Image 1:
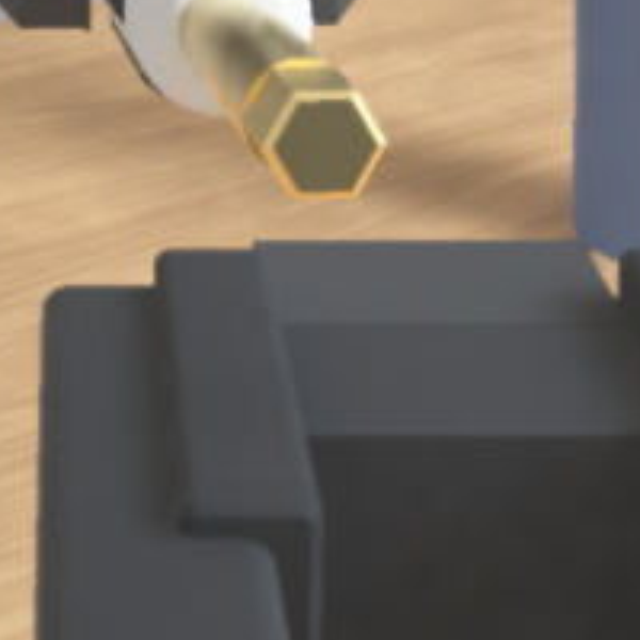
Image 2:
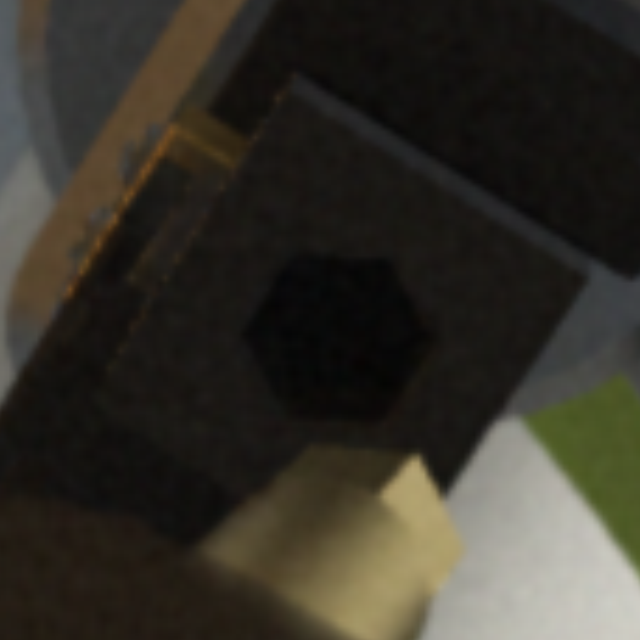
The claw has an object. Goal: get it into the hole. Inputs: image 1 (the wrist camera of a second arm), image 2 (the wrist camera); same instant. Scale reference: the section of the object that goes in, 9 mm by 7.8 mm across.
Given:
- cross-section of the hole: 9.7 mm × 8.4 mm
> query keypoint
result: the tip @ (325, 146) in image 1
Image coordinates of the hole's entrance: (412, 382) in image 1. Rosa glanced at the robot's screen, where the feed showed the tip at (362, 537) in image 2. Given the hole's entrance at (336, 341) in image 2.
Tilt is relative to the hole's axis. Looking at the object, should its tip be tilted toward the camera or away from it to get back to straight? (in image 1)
away

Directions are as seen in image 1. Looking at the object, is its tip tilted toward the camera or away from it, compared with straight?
toward

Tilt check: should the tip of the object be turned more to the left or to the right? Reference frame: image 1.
left

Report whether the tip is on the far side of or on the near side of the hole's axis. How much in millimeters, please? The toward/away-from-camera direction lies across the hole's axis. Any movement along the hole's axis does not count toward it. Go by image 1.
Near side, 4.1 mm

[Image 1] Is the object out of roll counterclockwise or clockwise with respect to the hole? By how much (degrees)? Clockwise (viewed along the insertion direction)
0°

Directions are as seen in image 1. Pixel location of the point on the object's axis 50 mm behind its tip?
(225, 29)

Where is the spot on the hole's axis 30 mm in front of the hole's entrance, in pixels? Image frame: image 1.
(350, 197)

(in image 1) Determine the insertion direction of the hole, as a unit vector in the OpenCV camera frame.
[0.00, 0.19, -0.98]

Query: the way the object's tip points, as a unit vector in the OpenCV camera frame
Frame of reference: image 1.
[0.07, 0.07, -0.99]

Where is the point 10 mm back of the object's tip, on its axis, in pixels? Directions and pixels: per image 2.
(319, 586)

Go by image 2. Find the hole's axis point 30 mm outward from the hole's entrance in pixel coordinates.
(311, 453)

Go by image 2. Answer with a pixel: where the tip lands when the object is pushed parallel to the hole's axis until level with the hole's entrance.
(381, 410)

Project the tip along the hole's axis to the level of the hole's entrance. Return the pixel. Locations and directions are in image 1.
(384, 322)

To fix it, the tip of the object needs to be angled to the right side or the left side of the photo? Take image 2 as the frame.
It needs to be angled to the left side.

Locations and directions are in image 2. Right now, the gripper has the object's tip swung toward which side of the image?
Right
